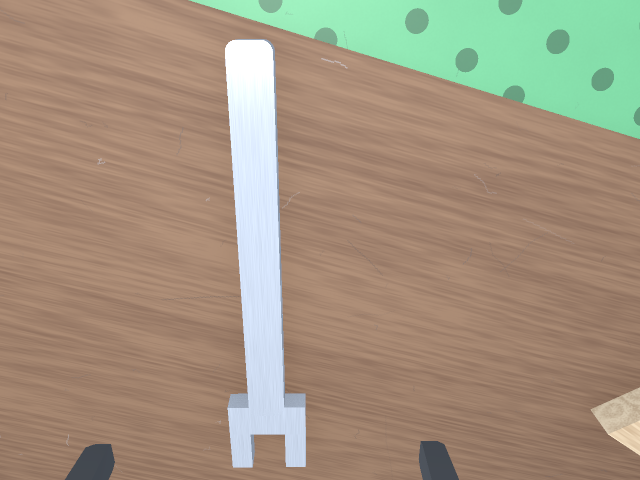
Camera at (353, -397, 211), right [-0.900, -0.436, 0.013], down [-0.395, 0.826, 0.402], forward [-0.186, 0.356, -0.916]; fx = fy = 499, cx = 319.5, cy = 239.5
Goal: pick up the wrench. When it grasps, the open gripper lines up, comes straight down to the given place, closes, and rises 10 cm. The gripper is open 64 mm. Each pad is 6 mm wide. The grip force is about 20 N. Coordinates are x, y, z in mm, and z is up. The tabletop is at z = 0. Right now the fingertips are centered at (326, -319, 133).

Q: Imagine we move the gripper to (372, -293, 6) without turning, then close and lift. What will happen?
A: A finger hits the wrench on the way in.

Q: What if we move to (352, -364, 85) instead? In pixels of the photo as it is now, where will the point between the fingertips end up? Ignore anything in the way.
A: (261, 151)

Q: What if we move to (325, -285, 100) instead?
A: (233, 443)

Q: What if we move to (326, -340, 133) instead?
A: (310, 377)
